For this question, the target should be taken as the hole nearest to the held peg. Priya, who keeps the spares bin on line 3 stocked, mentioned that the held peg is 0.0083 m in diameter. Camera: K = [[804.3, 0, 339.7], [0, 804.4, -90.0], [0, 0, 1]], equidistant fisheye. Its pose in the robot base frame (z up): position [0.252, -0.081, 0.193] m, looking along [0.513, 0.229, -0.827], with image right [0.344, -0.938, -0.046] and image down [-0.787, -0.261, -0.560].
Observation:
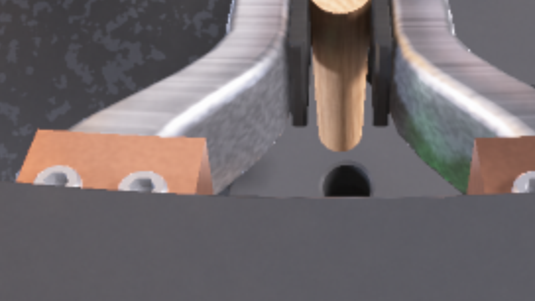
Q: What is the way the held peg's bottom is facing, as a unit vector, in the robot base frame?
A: [-0.02, 0.04, -1.00]

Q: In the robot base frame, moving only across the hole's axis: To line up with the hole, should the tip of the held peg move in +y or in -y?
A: -y

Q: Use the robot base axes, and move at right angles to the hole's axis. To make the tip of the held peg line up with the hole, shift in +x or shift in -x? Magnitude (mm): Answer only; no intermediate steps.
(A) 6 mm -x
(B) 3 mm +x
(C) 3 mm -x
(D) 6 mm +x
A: A

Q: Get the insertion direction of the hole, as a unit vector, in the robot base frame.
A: [0.00, 0.00, -1.00]

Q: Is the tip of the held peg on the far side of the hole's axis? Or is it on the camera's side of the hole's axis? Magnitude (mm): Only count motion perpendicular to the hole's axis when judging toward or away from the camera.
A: Far side, 7 mm

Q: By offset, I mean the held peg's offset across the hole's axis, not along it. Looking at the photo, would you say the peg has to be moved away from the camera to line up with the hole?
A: No
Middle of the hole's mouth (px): x=346, y=186
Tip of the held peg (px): x=340, y=131
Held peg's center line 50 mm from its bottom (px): x=340, y=14
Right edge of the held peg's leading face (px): x=361, y=128
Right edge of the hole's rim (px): x=370, y=183
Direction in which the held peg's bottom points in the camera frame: [0.00, 0.56, 0.83]
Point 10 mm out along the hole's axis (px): x=344, y=174

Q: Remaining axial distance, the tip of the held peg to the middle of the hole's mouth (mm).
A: Can't tell exactly from nearly end-on: roughly 13 to 31 mm. A look from the side would settle it.
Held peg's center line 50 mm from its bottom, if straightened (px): x=323, y=15
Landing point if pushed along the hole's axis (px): x=343, y=155
